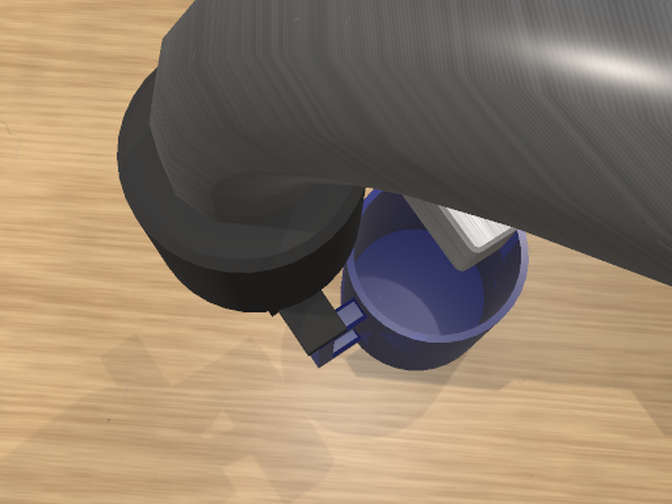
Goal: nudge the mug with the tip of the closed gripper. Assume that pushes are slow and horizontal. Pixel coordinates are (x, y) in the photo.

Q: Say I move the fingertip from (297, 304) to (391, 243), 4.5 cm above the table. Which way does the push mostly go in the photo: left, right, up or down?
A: right

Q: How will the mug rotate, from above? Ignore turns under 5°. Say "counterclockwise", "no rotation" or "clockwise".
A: clockwise
